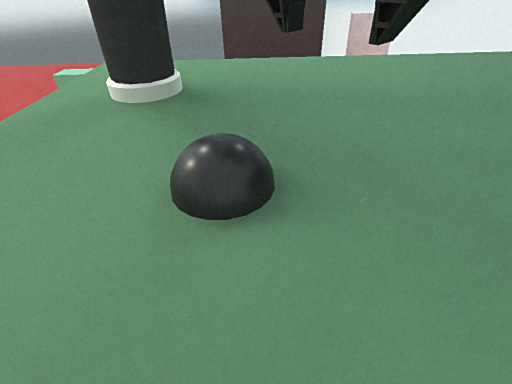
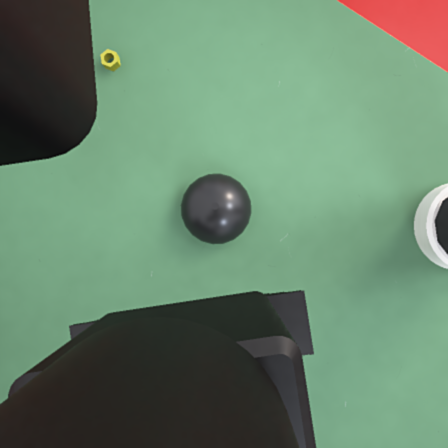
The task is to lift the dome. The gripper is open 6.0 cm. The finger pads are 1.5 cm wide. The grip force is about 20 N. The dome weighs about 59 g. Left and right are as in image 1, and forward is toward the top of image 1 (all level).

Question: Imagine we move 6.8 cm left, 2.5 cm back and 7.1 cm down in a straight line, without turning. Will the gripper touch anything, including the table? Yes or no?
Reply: Yes
